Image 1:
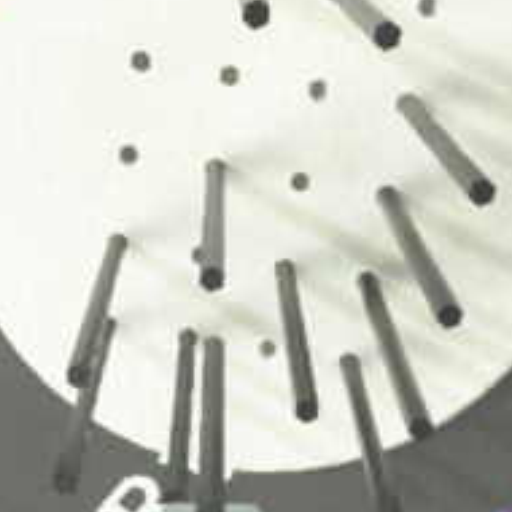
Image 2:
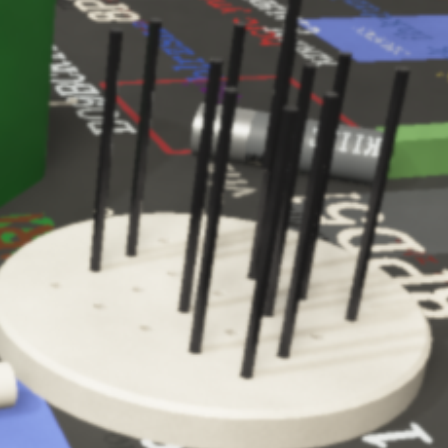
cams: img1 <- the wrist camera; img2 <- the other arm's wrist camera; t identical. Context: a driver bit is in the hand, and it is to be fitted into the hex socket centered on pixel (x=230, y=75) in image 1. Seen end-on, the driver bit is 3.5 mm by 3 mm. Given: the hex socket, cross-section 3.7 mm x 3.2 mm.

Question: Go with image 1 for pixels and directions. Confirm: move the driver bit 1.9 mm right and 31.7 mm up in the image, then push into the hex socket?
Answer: No. Roll the driver bit 8 degrees clockwise, as seen from its back end. Then make that move, and slide it straight in.
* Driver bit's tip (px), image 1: (213, 345)
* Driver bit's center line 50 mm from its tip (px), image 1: (210, 505)
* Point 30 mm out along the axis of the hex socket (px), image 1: (231, 105)
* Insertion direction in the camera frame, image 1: [0.04, -0.43, 0.90]
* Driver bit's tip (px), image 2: (267, 169)
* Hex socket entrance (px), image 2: (138, 289)
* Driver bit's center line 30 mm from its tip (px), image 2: (288, 40)
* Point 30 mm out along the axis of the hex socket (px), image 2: (150, 182)
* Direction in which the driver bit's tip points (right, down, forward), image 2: [-0.04, 0.85, 0.53]
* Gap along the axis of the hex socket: 42.4 mm
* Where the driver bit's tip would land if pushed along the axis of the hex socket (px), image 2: (241, 330)
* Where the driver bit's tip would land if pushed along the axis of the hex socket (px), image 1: (215, 263)
